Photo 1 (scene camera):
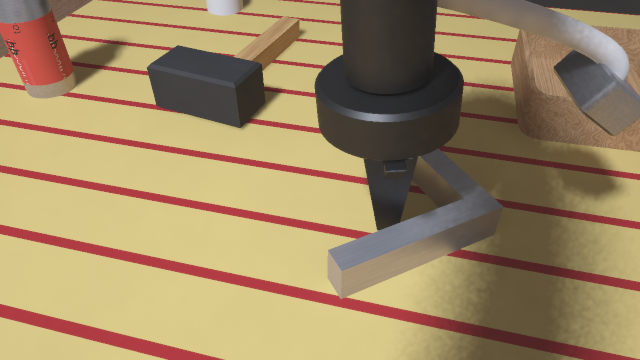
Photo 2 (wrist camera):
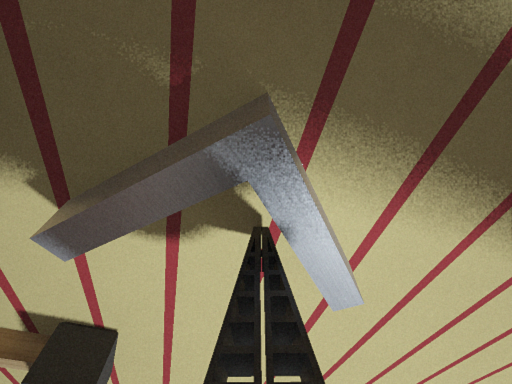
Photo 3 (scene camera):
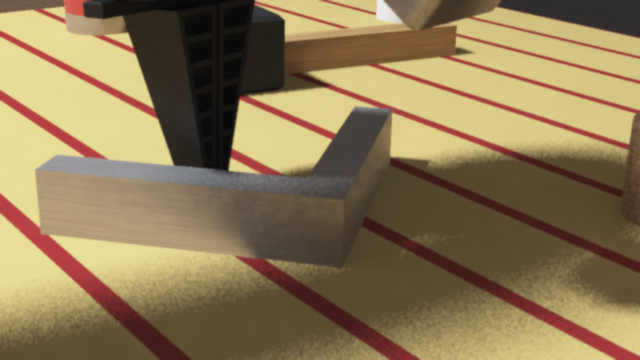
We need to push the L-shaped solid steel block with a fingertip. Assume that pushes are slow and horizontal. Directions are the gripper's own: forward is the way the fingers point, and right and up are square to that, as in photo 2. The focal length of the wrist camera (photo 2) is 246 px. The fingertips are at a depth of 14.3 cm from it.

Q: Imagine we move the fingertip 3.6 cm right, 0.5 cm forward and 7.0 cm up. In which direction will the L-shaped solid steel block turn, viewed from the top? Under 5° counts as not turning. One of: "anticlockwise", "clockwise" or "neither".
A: anticlockwise

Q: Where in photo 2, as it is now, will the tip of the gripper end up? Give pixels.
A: [346, 112]

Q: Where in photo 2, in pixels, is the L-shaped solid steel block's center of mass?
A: [235, 209]
